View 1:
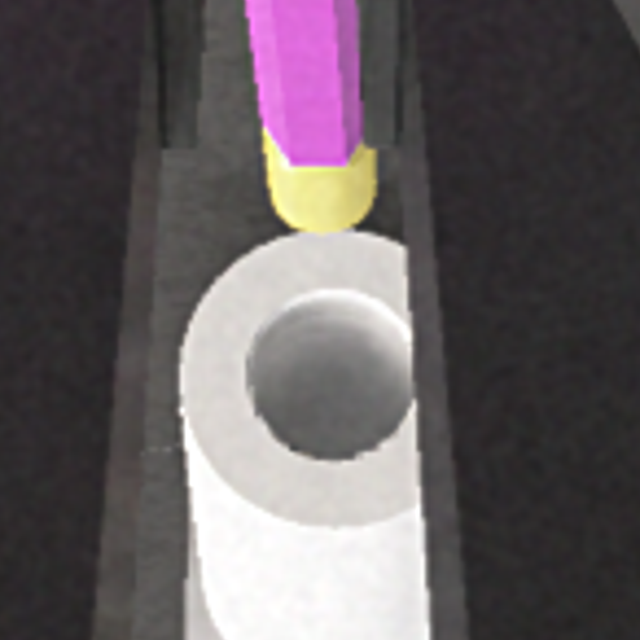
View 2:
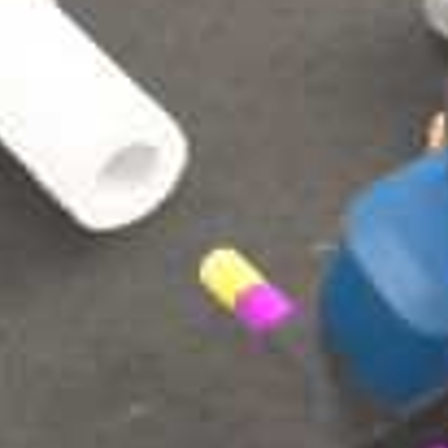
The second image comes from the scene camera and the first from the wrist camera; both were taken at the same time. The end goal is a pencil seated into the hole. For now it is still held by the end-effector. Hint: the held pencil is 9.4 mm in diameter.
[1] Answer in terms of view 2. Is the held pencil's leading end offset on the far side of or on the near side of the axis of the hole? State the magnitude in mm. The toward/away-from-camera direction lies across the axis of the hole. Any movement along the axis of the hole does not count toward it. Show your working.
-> View 2: leading end at (214, 264), hole at (128, 173)
View 1: leading end at (323, 189), hole at (333, 373)
Let g be the gap along the axis, d the offset away from view 2's camera, and s the offset to the right in view 2
s ≈ -0.6 mm
In view 2 it looks 27.8 mm out along the axis: 0.78 g + 0.63 d = 27.8
In view 1 it looks 15.7 mm out along the axis: 0.37 g + 0.86 d - 0.34 s = 15.7
Solving: g = 32.3 mm, d = 4.1 mm
=> 4.1 mm to the far side

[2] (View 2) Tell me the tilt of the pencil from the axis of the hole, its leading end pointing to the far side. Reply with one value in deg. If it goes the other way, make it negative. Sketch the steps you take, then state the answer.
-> If it were straight, the pencil would be seen about 54° from end-on
It's seen about 56° from end-on
Its back end leans 56 - 54 = 2° to the far side, so its leading end points to the near side
=> -2

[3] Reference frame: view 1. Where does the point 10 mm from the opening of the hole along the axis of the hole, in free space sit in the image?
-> (333, 333)

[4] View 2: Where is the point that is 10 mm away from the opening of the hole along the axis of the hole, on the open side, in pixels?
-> (152, 198)

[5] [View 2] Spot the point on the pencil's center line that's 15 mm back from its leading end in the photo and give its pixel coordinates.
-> (256, 302)

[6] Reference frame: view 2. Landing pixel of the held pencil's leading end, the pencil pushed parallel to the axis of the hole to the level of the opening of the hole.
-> (134, 183)

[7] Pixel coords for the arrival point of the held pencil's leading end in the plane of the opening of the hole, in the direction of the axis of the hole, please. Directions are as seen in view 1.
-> (323, 332)

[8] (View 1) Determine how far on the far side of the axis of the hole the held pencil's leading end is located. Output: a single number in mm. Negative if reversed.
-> 4.2

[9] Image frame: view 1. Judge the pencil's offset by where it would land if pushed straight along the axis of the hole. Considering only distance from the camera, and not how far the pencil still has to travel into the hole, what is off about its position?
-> It is too far from the camera

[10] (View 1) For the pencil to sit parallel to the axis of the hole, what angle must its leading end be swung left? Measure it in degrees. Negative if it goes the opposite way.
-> 3
